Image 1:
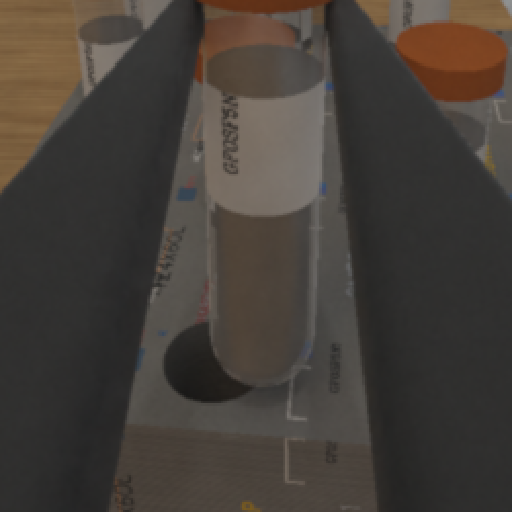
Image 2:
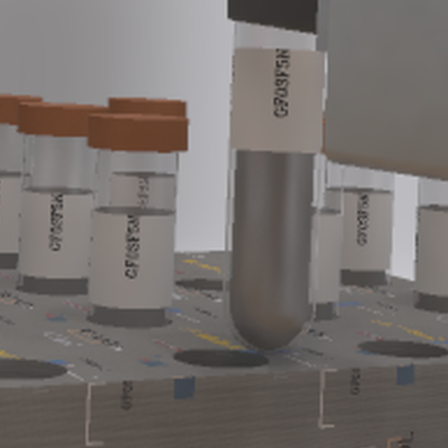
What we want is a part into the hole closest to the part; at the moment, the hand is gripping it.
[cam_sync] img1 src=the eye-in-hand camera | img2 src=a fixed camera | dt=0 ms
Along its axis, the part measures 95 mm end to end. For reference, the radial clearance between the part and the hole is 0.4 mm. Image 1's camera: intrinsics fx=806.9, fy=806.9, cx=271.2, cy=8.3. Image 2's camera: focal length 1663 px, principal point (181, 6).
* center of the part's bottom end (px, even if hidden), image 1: (262, 368)
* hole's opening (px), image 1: (215, 359)
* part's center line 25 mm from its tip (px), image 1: (262, 273)
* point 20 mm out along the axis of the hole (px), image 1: (211, 288)
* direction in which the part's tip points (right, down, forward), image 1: [-0.01, 0.93, 0.38]
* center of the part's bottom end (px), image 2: (266, 352)
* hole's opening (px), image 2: (221, 358)
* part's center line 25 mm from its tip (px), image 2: (271, 244)
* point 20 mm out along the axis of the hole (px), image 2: (224, 271)
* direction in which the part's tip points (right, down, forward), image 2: [-0.04, 1.00, -0.06]
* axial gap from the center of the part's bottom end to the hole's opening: 1.4 mm
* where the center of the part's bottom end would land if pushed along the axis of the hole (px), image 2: (266, 358)
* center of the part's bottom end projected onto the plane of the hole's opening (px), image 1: (262, 373)

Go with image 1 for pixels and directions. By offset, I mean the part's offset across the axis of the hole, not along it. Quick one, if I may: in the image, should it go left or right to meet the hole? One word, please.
left

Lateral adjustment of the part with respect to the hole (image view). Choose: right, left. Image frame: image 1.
Left

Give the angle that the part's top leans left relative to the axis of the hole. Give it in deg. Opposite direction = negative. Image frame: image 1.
-1

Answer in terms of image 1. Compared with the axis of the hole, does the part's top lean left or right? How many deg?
1° right

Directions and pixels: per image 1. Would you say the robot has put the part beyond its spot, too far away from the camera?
No

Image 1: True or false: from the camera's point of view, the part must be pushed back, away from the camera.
True

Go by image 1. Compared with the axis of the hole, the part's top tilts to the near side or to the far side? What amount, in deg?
2° to the far side

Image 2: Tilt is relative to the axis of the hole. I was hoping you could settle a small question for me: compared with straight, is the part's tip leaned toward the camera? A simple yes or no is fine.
Yes

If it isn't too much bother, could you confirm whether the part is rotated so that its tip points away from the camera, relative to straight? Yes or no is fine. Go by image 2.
No
